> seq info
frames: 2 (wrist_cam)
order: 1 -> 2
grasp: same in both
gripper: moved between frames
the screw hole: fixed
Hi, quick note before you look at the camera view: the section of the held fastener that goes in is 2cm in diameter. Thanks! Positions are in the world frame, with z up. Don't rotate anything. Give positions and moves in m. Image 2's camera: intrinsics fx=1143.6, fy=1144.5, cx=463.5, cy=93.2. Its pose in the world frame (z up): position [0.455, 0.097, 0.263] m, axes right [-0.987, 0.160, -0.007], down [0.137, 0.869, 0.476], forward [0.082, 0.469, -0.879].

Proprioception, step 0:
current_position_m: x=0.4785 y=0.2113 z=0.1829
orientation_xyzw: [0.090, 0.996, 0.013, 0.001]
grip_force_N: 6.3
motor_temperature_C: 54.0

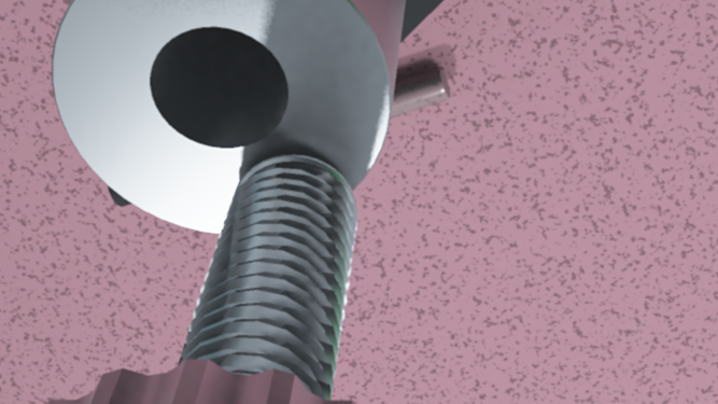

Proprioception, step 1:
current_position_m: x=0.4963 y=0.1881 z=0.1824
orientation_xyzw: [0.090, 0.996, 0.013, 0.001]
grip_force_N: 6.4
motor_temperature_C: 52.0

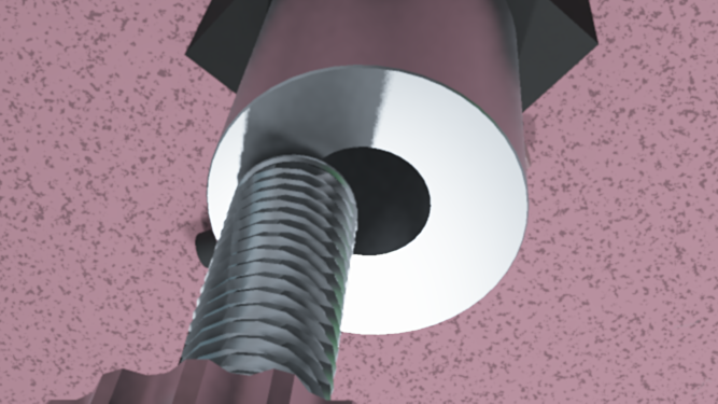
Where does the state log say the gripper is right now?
x=0.4963 y=0.1881 z=0.1824
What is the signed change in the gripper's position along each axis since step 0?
x=0.0178 y=-0.0232 z=-0.0005
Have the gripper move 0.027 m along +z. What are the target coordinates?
x=0.4963 y=0.1881 z=0.2094
